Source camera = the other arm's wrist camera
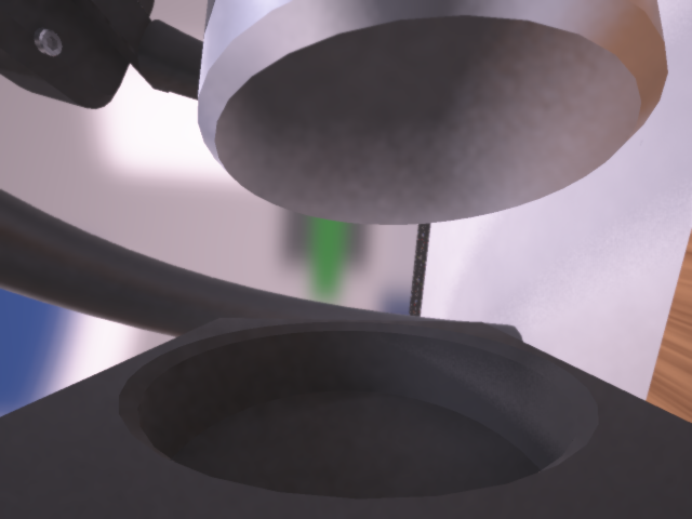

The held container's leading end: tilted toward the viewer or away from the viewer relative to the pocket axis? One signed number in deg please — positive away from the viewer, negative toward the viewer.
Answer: -11
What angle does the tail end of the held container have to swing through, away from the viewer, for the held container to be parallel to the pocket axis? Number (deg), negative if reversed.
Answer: -11
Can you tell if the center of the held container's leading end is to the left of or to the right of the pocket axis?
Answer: right
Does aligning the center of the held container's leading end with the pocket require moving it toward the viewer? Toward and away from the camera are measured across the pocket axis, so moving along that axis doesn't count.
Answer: no
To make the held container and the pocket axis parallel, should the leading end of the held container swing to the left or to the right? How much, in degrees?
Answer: 1° left
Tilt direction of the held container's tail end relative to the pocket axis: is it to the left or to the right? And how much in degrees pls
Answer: 1° left
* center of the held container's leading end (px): (405, 174)
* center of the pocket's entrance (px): (354, 358)
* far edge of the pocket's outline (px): (362, 323)
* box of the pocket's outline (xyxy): [139, 323, 576, 478]
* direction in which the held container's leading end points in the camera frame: [-0.02, 0.98, -0.18]
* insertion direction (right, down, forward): [-0.01, 1.00, 0.00]
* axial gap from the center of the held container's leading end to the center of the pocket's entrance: 29.1 mm
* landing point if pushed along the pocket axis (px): (402, 383)
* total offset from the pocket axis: 12.9 mm
